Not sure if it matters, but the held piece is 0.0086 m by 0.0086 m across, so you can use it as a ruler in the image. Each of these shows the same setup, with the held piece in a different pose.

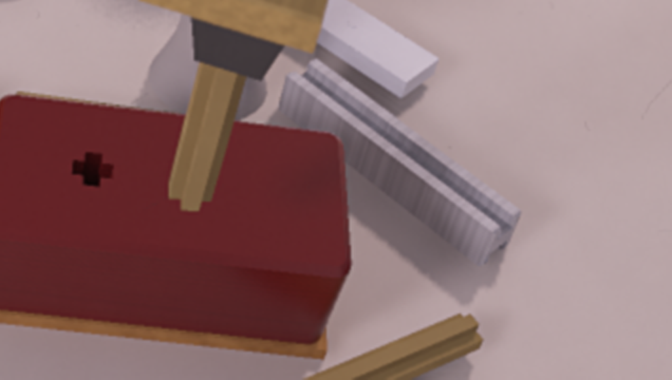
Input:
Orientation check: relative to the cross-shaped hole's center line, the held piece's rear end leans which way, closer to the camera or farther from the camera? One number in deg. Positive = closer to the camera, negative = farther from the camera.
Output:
-1

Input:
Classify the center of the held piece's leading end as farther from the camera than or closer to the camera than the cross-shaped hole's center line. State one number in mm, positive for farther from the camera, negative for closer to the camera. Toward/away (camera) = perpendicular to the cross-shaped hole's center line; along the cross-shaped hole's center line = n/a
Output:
-17.7

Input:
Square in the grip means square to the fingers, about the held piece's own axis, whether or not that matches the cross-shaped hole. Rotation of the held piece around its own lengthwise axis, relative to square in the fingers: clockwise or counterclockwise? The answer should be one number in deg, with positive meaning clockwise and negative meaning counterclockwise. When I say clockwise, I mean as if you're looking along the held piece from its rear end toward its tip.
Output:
-16

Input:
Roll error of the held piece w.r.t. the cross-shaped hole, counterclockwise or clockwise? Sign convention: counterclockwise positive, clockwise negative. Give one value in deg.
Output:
2

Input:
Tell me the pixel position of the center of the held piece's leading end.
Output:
[189, 194]

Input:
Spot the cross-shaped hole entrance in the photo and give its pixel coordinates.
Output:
[92, 169]

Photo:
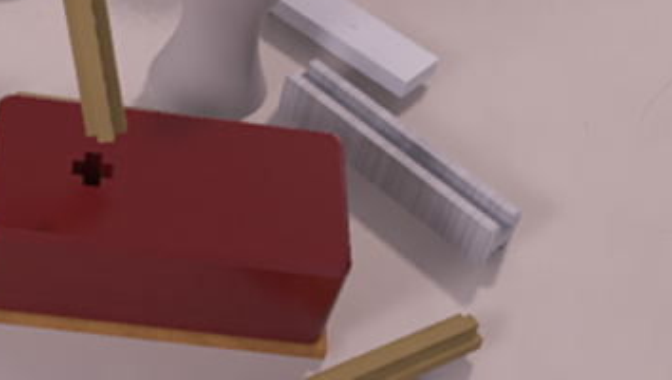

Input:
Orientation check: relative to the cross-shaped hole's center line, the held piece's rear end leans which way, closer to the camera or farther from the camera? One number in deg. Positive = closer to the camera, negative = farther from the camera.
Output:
-13

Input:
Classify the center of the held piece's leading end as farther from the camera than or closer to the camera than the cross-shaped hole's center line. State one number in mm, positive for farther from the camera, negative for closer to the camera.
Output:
1.1

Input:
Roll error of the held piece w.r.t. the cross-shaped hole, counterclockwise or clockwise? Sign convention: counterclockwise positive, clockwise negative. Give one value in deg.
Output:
3

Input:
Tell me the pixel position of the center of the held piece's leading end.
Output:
[107, 131]

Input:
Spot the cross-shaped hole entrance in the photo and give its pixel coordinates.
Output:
[92, 169]

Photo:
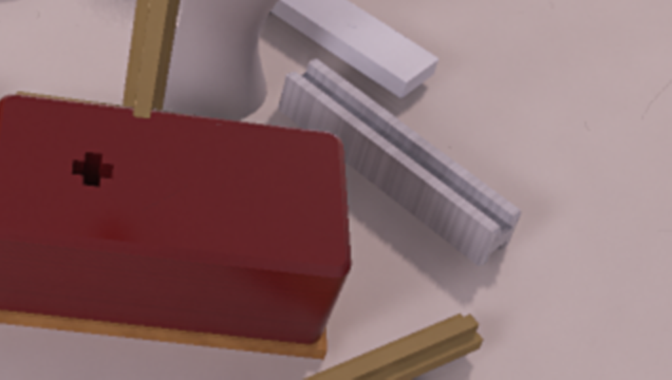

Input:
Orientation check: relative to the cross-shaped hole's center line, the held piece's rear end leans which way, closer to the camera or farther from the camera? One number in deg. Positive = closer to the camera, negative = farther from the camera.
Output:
-4

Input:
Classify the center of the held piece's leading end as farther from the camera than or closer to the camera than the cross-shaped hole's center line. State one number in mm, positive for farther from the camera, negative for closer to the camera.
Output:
1.5

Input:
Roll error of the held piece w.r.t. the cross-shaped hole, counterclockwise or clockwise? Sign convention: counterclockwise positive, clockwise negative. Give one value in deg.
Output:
-2

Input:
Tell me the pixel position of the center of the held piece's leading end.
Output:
[142, 103]

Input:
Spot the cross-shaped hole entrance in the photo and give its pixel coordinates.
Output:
[92, 169]

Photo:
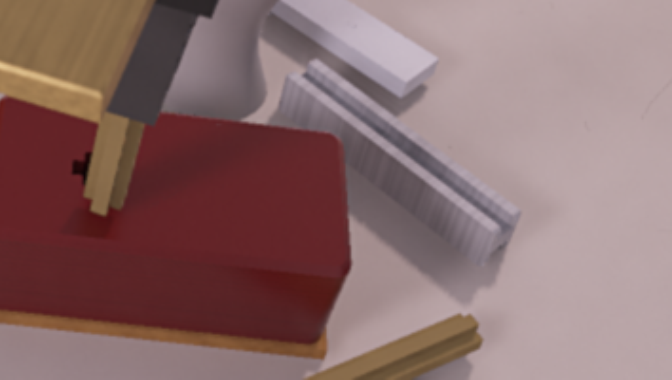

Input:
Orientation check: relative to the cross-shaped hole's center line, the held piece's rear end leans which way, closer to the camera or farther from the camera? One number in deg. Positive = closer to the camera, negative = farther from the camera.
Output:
6

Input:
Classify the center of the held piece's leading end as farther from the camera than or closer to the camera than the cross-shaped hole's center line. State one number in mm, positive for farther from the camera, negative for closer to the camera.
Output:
-8.4

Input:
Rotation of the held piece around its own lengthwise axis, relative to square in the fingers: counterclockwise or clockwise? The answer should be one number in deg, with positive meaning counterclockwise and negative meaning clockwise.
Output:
0

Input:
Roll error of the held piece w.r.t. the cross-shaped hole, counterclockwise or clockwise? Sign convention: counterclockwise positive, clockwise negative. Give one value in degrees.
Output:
-16

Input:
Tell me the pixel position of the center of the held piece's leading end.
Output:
[104, 198]

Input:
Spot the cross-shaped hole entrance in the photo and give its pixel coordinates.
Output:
[92, 169]

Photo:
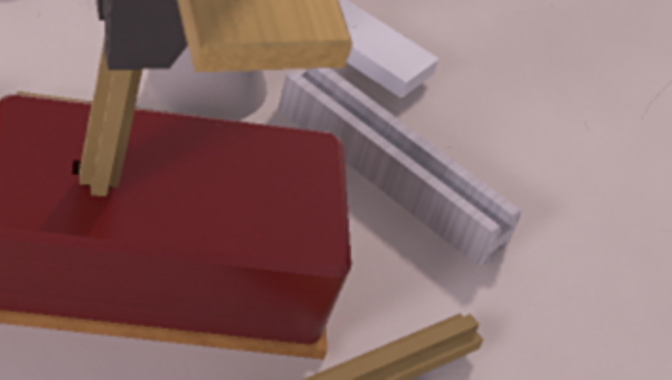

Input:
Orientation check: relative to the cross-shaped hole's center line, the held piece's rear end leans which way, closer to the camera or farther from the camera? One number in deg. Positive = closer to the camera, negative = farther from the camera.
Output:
0

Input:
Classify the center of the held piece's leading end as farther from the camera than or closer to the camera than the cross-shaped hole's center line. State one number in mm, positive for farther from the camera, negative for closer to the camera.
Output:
-3.4

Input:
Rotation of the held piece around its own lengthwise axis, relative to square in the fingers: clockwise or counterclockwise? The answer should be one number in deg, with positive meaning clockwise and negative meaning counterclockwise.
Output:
9

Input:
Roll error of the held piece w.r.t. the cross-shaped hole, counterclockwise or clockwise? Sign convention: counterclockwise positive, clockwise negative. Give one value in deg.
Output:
3

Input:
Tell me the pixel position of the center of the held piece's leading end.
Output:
[98, 180]

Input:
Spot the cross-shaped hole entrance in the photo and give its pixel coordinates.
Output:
[92, 169]
